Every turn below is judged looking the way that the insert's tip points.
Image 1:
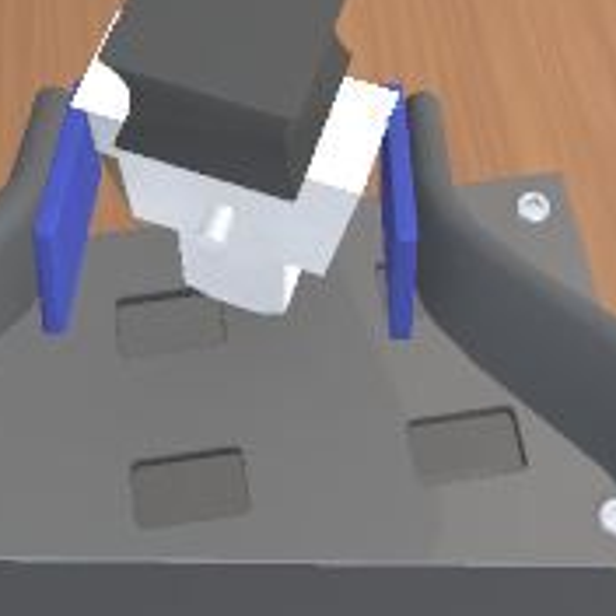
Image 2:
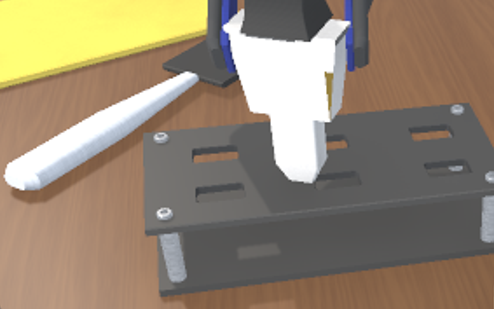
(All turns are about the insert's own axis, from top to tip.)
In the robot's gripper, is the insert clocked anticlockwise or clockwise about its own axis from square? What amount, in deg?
18 degrees clockwise
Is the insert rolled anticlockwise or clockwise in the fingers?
clockwise
